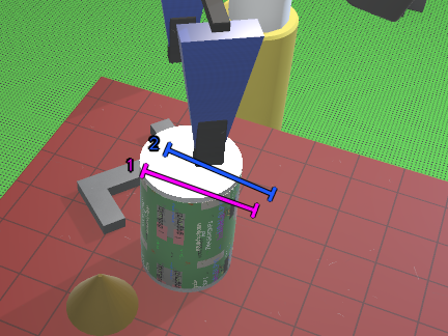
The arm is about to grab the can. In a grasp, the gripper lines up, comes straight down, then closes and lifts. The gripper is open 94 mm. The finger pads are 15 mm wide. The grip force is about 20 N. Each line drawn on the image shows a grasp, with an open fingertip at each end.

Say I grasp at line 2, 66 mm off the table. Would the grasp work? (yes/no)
no
